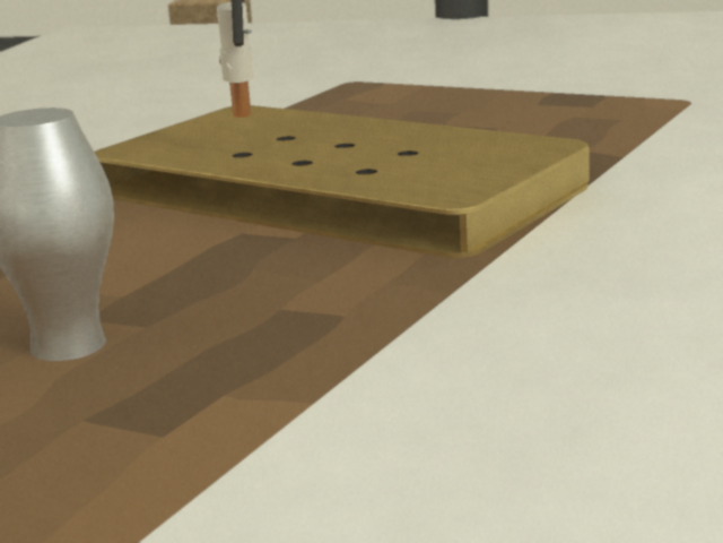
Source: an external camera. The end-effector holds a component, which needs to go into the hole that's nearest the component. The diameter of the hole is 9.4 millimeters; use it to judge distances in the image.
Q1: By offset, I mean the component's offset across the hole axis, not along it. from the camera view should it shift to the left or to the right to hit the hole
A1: to the left
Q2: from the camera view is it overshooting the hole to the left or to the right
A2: to the right
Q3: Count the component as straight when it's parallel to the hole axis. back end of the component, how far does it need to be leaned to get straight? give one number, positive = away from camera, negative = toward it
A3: +8°
